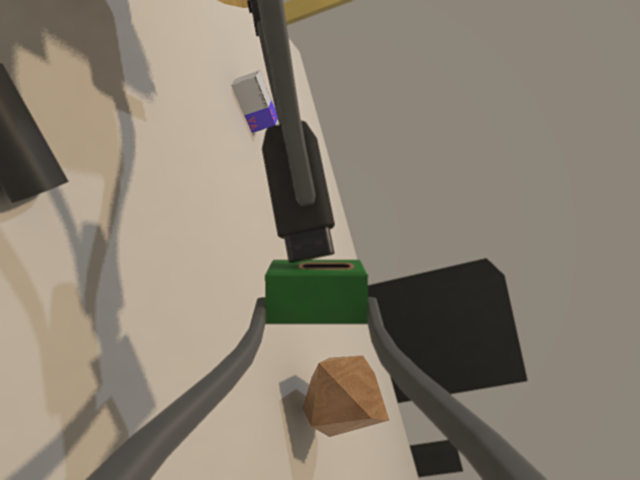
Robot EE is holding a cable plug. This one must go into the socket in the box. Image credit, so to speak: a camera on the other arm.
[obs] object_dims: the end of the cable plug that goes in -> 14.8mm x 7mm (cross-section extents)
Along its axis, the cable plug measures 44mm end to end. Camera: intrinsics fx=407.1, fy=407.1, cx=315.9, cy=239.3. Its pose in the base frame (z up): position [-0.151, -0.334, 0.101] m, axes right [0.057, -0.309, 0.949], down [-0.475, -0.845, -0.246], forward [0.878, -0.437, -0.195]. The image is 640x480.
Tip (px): [311, 258]
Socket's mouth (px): [326, 265]
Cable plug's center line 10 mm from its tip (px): [305, 227]
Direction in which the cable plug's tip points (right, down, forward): [0.19, 0.97, -0.15]
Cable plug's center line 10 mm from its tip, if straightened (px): [311, 226]
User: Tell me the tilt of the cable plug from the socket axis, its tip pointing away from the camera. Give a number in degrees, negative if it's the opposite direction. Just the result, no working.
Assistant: -18
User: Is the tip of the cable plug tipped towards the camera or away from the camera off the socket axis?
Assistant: Towards
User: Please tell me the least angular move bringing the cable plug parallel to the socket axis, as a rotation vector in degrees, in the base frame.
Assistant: [12, -9, 15]
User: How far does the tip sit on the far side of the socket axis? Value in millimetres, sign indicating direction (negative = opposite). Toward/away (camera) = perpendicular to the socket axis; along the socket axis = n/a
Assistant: -1.0
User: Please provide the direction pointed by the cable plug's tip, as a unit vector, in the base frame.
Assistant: [-0.58, -0.81, -0.03]
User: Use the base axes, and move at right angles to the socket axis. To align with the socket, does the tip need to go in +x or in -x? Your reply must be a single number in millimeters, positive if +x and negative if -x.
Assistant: 1.1
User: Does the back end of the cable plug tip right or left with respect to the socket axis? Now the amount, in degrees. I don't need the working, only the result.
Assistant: 11° left
